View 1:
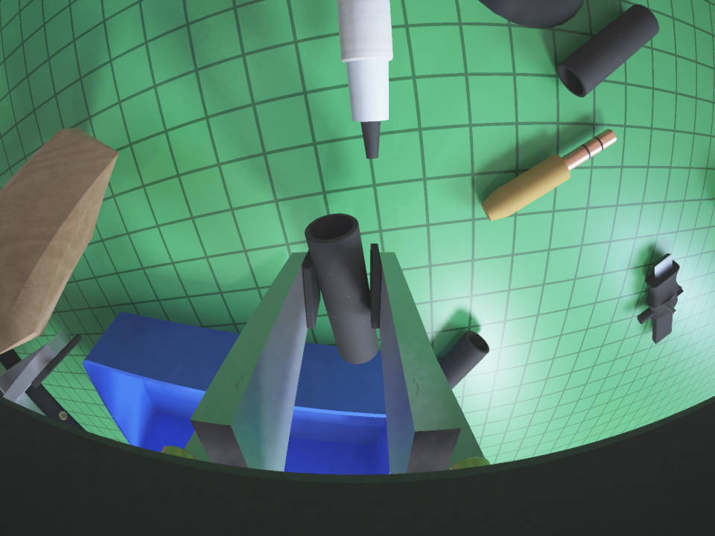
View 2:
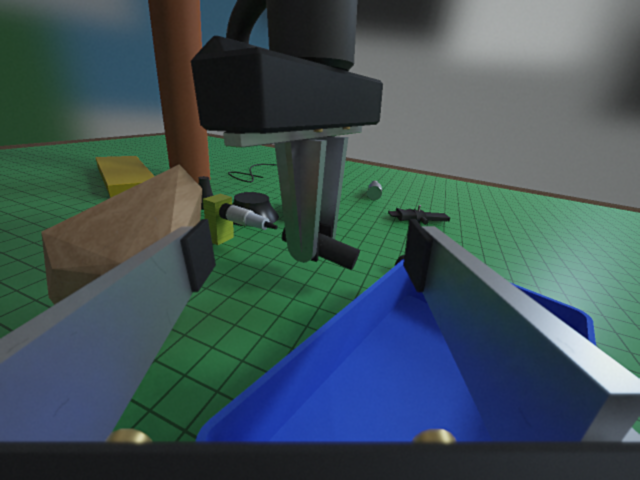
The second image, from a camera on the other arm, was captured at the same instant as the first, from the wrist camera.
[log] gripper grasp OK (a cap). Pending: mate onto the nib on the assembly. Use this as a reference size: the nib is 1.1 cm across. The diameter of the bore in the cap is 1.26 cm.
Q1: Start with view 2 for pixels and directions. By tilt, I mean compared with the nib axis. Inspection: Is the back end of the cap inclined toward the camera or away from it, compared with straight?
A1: The back end is inclined 8.1° away from the camera.
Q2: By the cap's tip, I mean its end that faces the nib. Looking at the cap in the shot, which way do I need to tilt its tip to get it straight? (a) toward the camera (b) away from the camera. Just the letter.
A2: b
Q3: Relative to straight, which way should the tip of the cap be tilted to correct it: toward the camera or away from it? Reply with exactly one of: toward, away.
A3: away
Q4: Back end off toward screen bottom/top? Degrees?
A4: Toward screen bottom, 4.5°
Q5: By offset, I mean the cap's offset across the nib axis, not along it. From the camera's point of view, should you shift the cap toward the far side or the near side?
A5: The far side
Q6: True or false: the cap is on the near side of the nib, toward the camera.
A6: True
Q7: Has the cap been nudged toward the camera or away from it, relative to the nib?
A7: Toward it
